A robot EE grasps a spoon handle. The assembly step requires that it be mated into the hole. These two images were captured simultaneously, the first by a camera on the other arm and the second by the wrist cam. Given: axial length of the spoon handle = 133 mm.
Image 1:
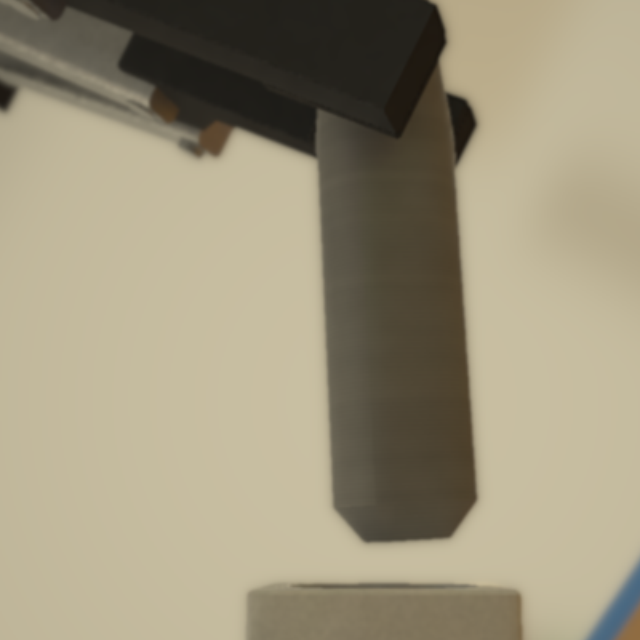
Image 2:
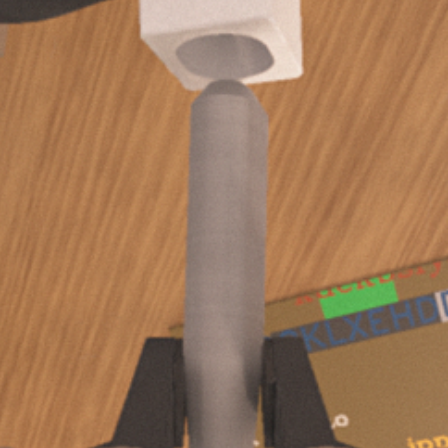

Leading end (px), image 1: [407, 540]
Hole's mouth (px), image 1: [384, 585]
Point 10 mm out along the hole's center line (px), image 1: [384, 493]
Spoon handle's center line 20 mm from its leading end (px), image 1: [397, 362]
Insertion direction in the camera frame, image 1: [0.00, 0.98, -0.18]
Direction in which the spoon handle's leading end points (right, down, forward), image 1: [0.05, 0.99, -0.14]
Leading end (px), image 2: [230, 90]
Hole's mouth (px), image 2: [225, 58]
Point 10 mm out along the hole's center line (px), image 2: [227, 114]
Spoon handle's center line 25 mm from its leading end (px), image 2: [226, 230]
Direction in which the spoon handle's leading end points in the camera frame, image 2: [0.03, -0.99, 0.12]
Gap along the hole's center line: 5 mm
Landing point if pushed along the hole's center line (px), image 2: [229, 63]
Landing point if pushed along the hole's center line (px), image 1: [407, 585]
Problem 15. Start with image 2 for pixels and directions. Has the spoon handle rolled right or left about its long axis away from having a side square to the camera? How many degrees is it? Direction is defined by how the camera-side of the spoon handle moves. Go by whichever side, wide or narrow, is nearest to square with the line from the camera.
26 deg left
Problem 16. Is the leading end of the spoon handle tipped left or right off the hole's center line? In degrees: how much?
3 deg right
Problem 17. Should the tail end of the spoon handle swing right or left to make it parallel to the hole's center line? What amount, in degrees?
3 deg right
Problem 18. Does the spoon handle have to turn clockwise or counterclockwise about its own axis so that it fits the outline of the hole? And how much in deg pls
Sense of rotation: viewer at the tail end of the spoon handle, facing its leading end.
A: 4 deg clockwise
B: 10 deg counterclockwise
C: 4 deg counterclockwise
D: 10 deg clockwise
D
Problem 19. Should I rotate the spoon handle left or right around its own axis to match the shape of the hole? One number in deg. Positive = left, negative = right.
-10
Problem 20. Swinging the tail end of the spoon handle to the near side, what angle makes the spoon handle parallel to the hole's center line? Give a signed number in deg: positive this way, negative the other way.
-2
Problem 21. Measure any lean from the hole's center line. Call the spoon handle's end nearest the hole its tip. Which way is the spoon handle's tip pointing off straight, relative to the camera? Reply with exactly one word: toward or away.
away
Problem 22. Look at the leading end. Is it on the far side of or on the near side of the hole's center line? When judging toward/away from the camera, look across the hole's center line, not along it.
Far side
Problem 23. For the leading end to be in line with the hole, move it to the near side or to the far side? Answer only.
Near side
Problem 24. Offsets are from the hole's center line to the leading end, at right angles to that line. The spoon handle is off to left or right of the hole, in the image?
Right
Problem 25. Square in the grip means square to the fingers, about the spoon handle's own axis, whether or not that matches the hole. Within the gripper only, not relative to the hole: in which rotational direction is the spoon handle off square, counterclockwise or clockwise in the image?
Counterclockwise
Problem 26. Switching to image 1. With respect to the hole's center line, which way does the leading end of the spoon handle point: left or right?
Right
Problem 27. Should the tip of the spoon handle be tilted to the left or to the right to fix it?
The tip should be tilted to the left.
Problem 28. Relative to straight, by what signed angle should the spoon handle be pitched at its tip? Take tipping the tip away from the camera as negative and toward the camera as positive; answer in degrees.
+2°
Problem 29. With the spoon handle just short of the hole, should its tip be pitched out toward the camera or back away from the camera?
Out toward the camera
